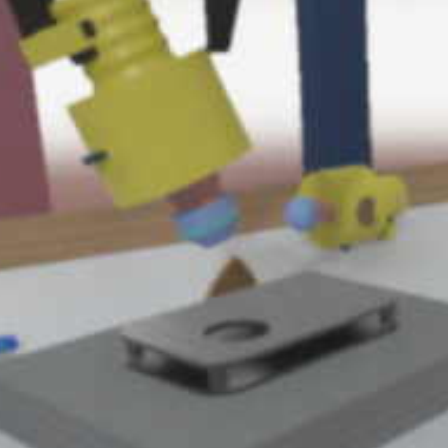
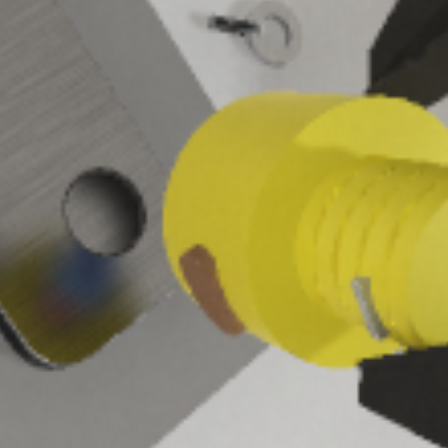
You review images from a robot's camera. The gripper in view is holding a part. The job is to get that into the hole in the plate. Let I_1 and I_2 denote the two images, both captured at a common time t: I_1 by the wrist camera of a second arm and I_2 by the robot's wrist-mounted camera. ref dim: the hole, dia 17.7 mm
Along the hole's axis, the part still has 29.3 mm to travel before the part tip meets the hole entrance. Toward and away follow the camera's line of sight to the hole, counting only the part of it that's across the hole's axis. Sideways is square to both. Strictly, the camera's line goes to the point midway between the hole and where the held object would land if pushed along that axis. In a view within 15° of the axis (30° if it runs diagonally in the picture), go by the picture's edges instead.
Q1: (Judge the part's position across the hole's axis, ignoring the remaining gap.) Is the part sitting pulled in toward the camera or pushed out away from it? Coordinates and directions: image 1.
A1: Pulled in toward the camera, 10.0 mm.
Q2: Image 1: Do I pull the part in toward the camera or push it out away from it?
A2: Push it out away from the camera, 10.0 mm.
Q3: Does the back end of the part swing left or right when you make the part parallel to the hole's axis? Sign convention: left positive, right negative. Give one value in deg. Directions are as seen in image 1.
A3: -21
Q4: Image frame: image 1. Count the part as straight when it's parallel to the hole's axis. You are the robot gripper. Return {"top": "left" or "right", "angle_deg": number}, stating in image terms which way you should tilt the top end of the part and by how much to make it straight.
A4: {"top": "right", "angle_deg": 21}
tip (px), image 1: (218, 241)
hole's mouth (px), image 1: (237, 330)
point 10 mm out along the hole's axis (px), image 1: (234, 297)
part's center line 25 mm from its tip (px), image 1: (177, 157)
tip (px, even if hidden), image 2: (212, 197)
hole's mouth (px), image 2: (105, 212)
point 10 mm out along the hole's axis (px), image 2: (124, 200)
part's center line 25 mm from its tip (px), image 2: (281, 216)
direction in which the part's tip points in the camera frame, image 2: [-0.39, -0.34, 0.86]
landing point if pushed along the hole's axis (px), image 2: (147, 231)
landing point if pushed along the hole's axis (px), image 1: (226, 342)
